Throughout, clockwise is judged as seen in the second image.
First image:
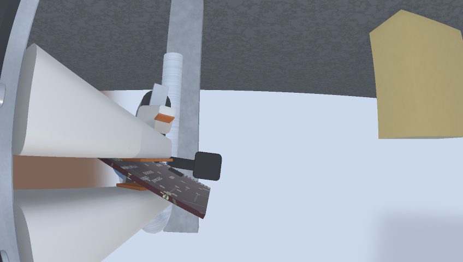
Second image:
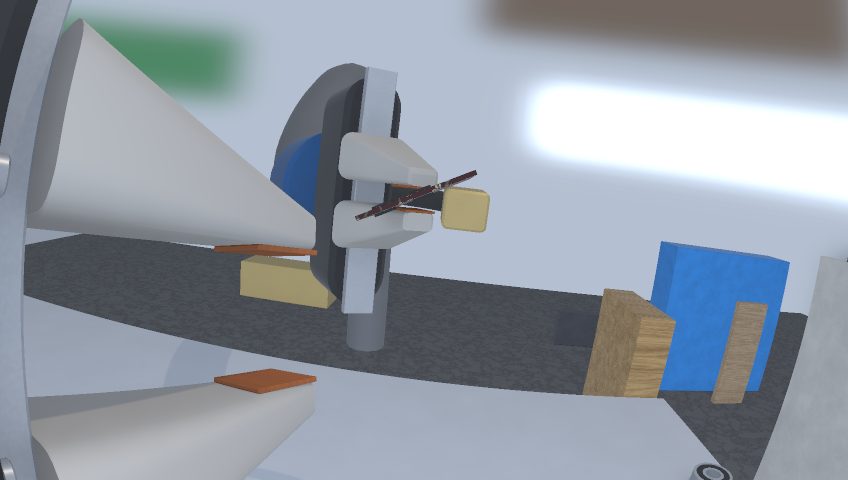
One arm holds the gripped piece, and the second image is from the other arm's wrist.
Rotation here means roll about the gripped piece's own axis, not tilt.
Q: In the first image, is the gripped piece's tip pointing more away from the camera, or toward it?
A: away
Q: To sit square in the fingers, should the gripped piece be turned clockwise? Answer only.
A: yes
